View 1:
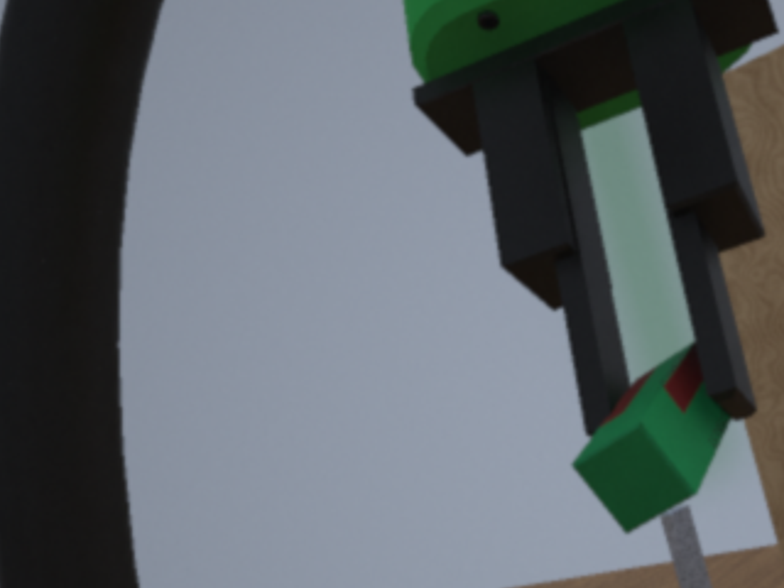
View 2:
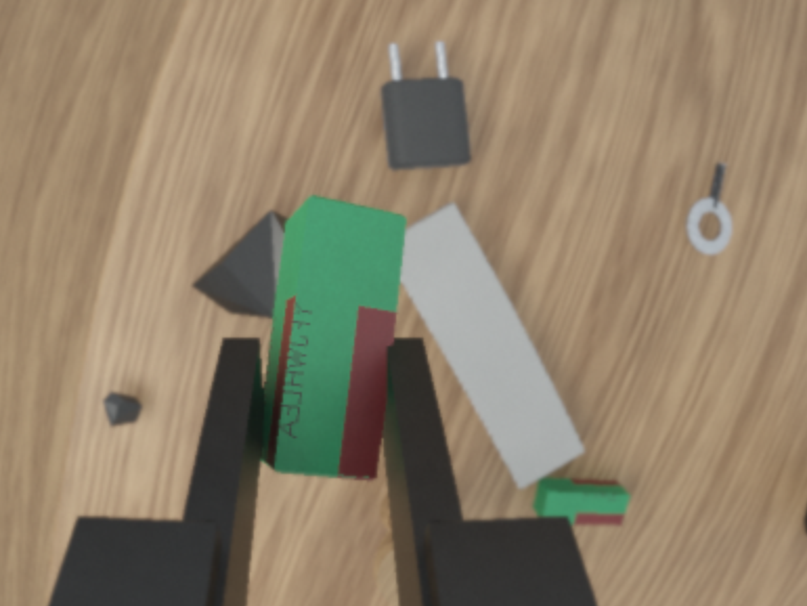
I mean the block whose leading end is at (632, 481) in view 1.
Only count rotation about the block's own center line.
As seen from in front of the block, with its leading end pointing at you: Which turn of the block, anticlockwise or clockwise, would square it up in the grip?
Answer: clockwise
